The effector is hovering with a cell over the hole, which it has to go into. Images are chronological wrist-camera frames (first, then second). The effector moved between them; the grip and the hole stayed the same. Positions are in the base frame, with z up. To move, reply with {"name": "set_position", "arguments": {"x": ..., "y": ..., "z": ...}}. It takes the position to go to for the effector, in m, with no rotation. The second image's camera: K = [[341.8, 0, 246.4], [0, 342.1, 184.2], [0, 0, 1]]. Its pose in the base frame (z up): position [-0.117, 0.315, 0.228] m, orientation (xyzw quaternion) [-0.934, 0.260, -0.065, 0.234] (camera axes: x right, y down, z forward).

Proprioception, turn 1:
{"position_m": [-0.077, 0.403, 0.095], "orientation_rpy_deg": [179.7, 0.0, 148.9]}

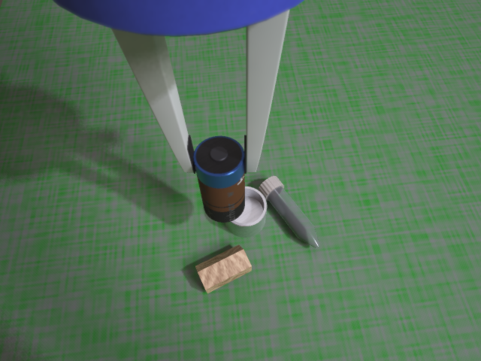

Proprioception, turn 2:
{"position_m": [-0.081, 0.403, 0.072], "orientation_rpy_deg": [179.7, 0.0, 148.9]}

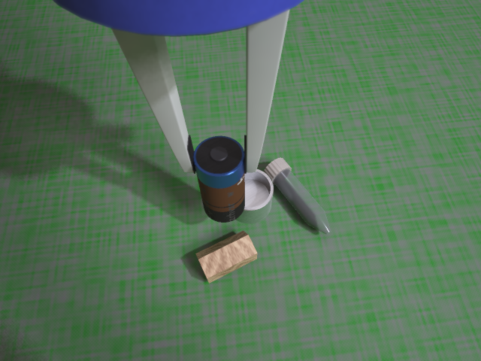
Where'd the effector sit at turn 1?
[-0.077, 0.403, 0.095]
